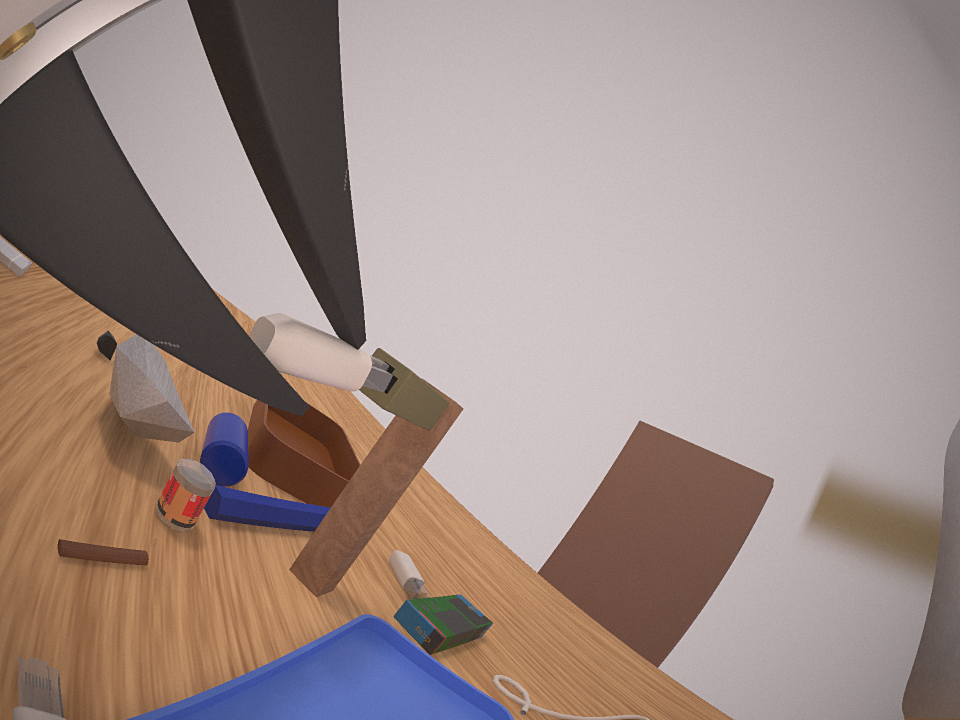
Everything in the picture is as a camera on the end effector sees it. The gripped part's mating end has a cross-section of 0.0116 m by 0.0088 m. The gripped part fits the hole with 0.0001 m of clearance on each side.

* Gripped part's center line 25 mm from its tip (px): x=332, y=360
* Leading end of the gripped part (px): x=377, y=376
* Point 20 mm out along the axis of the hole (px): x=355, y=360
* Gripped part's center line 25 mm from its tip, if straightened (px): x=343, y=353
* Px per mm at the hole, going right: 2.5
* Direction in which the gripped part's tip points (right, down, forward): [0.33, 0.22, 0.92]
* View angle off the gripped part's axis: 36°
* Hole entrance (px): x=380, y=377
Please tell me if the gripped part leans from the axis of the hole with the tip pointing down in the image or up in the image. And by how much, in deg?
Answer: 4° up
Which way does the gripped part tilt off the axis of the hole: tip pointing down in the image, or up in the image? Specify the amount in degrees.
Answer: 4° up
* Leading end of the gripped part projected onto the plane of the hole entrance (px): x=381, y=379
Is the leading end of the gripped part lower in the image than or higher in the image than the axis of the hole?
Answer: Lower
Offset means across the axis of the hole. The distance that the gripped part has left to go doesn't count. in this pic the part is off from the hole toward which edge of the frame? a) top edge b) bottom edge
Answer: b
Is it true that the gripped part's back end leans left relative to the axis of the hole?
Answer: Yes
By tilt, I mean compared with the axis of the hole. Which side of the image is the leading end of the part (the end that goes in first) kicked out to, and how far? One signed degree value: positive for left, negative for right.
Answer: -9°
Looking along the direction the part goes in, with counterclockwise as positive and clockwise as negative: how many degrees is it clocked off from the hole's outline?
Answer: 4°
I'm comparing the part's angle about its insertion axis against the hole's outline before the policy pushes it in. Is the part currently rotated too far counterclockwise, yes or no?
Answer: Yes.
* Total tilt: 10°
